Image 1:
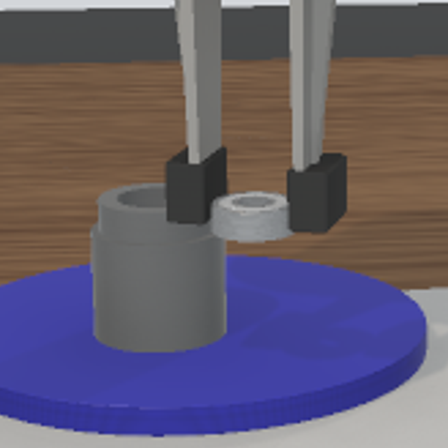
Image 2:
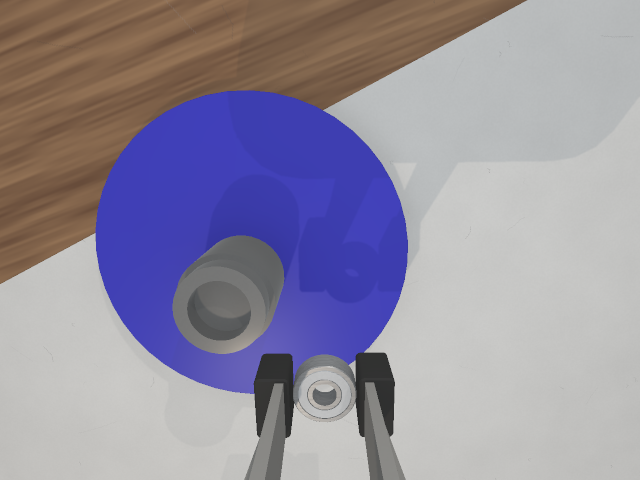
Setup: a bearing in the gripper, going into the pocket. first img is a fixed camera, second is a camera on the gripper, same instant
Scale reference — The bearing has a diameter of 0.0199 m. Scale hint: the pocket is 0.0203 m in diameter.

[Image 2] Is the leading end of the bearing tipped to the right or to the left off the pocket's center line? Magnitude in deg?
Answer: 0.0°
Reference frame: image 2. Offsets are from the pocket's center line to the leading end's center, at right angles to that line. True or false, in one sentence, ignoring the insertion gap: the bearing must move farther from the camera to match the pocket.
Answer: False, it must not move farther from the camera.
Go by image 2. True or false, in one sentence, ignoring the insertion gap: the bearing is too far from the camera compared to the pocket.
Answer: True, it is too far from the camera.
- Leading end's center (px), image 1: (254, 230)
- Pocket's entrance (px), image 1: (156, 197)
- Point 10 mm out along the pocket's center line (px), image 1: (155, 158)
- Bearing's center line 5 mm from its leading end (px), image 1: (254, 209)
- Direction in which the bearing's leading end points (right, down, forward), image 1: [0.00, 0.97, 0.26]
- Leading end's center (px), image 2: (324, 382)
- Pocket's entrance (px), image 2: (219, 311)
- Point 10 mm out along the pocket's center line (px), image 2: (209, 325)
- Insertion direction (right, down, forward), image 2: [0.02, -0.22, 0.98]
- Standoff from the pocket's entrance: 0.3 mm
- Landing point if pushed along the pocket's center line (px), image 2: (324, 381)
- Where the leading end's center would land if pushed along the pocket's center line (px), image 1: (254, 231)
